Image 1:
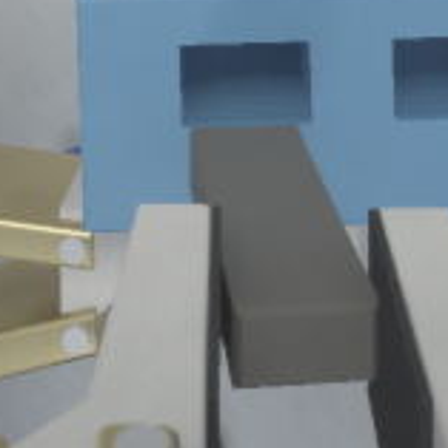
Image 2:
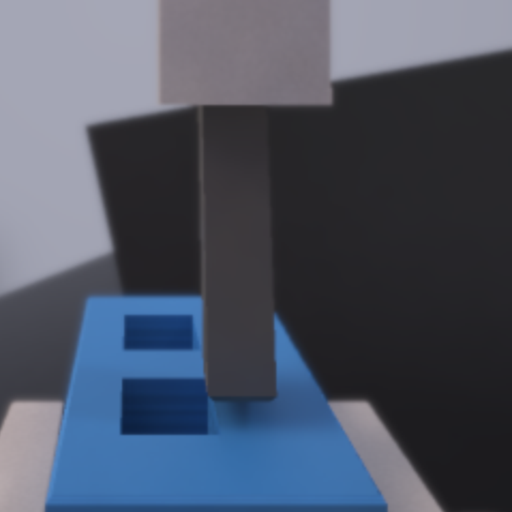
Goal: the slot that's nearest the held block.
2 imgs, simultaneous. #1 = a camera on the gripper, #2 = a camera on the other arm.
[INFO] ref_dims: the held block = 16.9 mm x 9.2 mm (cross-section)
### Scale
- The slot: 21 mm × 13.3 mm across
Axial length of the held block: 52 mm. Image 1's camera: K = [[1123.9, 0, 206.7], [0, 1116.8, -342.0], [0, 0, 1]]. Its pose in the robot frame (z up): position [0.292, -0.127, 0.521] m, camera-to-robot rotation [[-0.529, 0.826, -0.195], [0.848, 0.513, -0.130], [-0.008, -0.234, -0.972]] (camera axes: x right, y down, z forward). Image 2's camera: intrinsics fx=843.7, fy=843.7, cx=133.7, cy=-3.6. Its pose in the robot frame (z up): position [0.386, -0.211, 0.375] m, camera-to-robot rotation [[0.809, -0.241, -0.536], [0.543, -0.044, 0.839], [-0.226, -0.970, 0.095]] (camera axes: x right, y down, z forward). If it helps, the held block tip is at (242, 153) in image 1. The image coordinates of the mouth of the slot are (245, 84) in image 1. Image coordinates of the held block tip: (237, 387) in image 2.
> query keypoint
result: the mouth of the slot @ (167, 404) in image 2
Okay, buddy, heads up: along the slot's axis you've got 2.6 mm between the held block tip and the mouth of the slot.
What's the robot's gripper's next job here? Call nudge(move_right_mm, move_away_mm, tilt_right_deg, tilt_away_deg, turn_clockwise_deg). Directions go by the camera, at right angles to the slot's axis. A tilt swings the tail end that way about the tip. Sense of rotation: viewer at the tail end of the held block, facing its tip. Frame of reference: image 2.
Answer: nudge(-10.0, 0.1, 1, -7, -2)
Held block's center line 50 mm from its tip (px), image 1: (304, 338)
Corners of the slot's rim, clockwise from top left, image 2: (122, 377), (207, 377), (221, 435), (119, 435)
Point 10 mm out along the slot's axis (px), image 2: (167, 332)
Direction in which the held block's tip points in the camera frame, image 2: [0.00, 0.98, -0.21]
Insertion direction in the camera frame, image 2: [0.00, 1.00, -0.09]
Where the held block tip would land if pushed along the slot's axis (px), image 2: (237, 406)
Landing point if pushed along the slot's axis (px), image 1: (242, 146)
